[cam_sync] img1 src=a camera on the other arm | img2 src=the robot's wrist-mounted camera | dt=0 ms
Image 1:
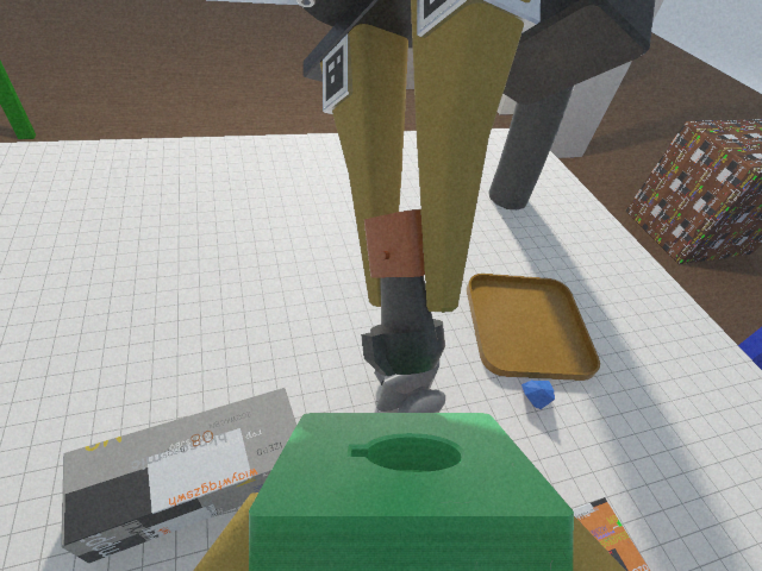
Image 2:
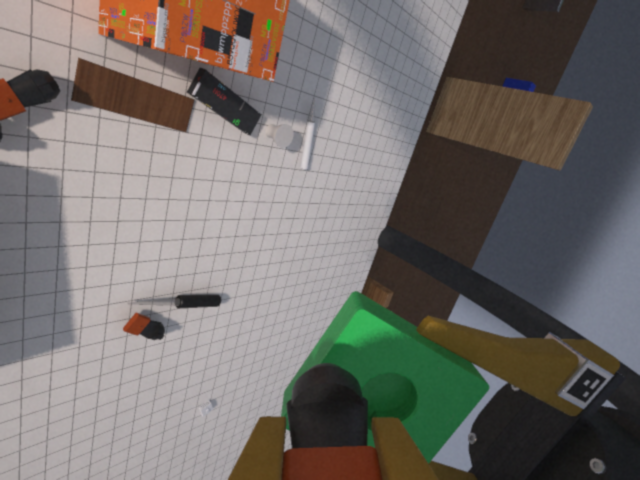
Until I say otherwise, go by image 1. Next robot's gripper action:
Swing the gripped insert's back end 6.2 degrees right and 5.1 degrees farther from the camera, pivoting on its tip. Turn it 33.9 degrees clockwise, as seen from its back end. Move the gripped insert 26 mm closer to the camera. Then slide it straight in.
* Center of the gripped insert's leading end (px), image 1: x=411, y=367
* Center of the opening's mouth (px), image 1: x=413, y=450
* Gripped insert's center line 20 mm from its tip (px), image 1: x=402, y=291
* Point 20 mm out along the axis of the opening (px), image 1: x=413, y=352
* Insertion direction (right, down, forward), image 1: [0.00, 1.00, 0.01]
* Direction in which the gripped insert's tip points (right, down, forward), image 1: [0.12, 0.99, 0.09]
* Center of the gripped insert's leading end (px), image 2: x=326, y=382
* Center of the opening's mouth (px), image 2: x=388, y=400
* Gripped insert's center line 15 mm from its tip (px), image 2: x=328, y=425
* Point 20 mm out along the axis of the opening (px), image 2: x=403, y=447
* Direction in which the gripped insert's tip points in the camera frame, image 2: [-0.02, -0.35, 0.94]
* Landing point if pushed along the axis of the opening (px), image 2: x=324, y=359
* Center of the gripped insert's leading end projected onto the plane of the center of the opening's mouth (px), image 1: x=411, y=413
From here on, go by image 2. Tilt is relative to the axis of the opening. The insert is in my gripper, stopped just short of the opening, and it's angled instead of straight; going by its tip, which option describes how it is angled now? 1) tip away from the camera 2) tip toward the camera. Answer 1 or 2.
2
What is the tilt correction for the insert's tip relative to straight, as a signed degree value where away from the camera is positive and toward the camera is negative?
+8.0°
